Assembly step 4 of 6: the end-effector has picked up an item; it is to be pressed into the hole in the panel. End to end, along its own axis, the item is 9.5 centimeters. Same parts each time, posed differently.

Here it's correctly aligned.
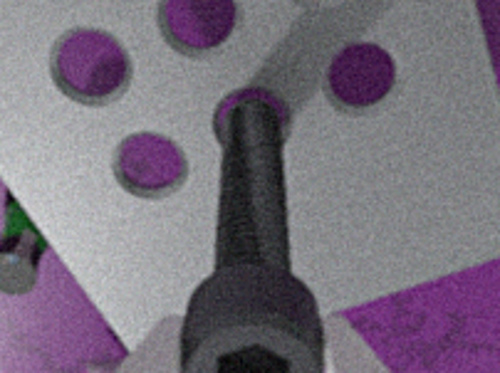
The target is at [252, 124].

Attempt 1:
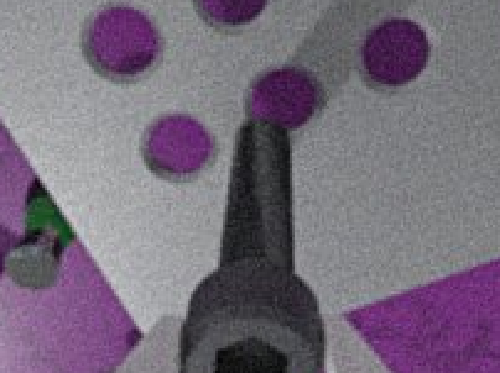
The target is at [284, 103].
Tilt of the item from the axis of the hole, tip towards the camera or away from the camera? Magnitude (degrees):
0.0 deg
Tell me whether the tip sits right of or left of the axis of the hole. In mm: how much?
Left, 6.4 mm
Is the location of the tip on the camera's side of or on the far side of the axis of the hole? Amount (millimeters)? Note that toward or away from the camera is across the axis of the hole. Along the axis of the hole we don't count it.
Far side, 10.5 mm
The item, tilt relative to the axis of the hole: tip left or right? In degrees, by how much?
Right, 1.8 deg
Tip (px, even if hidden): [262, 143]
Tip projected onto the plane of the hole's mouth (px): [262, 142]
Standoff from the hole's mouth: 0.6 mm

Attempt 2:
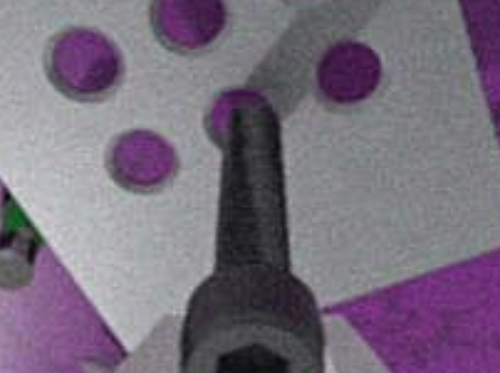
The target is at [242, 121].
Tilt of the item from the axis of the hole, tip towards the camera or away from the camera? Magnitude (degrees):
0.0 deg
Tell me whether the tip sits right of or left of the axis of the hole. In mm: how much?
Right, 2.7 mm
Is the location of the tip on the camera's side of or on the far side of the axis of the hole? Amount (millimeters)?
Camera's side, 0.8 mm
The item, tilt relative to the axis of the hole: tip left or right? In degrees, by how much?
0.0 deg
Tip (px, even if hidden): [252, 126]
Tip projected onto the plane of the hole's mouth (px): [252, 118]
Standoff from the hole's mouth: 5.3 mm

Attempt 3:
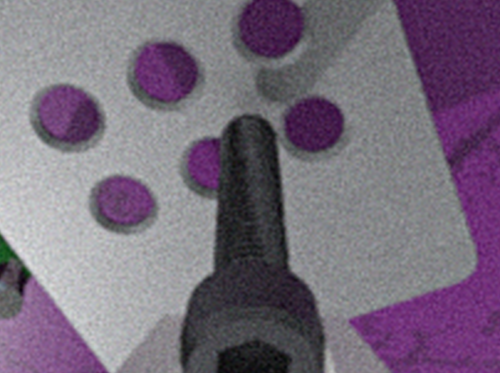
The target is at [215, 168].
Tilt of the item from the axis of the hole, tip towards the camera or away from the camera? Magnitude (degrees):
Away, 3.3 deg
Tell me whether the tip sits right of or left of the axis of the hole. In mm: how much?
Right, 9.0 mm
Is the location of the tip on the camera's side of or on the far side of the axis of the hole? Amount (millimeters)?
Camera's side, 15.3 mm
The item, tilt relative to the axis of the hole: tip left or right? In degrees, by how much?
Left, 0.4 deg
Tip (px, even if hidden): [249, 140]
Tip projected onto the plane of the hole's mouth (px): [249, 122]
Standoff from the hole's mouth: 10.8 mm

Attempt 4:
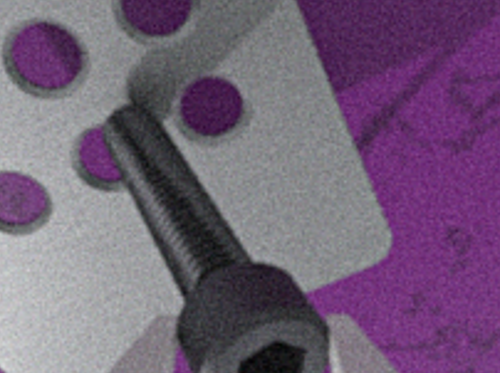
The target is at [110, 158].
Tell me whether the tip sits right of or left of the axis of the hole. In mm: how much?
Right, 5.0 mm
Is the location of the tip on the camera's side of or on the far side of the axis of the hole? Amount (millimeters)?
Camera's side, 11.9 mm
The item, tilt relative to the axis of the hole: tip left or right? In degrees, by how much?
Left, 15.2 deg
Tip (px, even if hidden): [131, 130]
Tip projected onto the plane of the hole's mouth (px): [131, 120]
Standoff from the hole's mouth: 5.9 mm

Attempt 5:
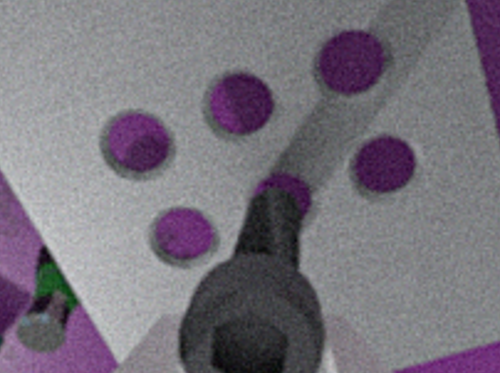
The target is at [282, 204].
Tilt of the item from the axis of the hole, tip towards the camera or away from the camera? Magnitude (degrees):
Away, 13.2 deg
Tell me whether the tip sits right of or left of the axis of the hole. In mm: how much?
Left, 2.3 mm
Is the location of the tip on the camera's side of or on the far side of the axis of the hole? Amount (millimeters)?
Far side, 0.2 mm
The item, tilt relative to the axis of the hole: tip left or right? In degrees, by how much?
Right, 2.5 deg
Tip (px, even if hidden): [274, 214]
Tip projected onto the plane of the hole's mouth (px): [274, 205]
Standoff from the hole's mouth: 5.7 mm
